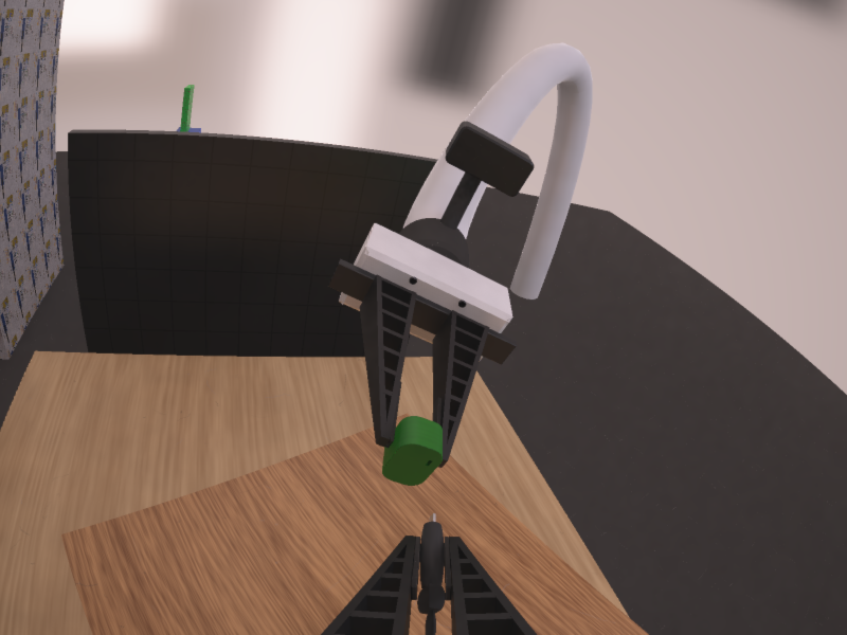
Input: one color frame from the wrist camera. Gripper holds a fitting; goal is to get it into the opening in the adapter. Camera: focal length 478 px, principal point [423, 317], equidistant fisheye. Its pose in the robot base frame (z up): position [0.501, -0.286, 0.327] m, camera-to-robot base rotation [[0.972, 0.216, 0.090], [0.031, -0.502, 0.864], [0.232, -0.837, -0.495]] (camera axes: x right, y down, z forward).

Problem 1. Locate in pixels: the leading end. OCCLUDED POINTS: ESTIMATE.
[432, 515]
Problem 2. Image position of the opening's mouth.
[428, 463]
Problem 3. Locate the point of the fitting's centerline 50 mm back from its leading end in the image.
[430, 627]
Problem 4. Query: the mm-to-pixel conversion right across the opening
2.3
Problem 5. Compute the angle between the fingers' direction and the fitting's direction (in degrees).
35°
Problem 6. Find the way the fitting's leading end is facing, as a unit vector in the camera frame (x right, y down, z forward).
[0.03, -0.57, 0.82]
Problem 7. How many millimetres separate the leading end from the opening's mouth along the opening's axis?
20.6 mm
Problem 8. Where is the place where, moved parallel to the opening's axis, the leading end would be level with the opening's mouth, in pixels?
[433, 476]
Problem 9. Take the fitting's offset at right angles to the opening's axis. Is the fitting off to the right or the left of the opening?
It's off to the right.
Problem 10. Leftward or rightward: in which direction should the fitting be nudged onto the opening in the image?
Leftward
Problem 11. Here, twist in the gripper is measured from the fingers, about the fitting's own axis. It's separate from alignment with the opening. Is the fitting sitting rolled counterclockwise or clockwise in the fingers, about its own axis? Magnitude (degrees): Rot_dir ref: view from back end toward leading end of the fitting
Can't tell exactly from this view: somewhere between 36° clockwise and 12° counterclockwise. I'd look again from closer, or from another side.
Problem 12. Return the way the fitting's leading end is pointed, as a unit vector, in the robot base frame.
[-0.02, 1.00, 0.08]
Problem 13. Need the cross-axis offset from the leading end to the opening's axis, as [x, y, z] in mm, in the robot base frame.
[-4.3, -0.8, 9.0]
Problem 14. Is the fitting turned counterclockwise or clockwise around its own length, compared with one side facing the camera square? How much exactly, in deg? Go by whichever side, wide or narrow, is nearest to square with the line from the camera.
Hard to tell from this view: probably between 44° clockwise and 4° counterclockwise. A closer look or another angle would help.
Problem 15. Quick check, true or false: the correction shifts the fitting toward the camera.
True
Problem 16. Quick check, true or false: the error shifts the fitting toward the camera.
False
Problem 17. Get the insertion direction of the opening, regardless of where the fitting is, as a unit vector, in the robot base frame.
[-0.02, 1.00, 0.08]
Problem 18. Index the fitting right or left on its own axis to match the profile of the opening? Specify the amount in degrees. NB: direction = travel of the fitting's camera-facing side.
Can't tell exactly from this view: probably between 28° left and 20° right. A closer look or another angle would help.
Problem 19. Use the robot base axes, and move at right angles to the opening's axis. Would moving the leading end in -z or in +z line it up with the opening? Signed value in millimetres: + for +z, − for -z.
9.0
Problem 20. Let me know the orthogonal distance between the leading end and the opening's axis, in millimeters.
10.0 mm
